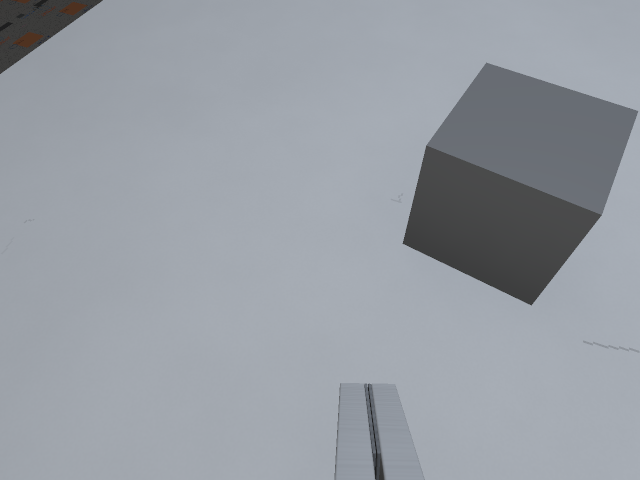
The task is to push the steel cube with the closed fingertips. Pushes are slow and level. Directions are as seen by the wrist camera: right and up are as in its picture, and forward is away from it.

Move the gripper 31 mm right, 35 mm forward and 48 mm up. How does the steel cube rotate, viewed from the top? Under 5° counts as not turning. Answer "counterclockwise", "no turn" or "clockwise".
clockwise
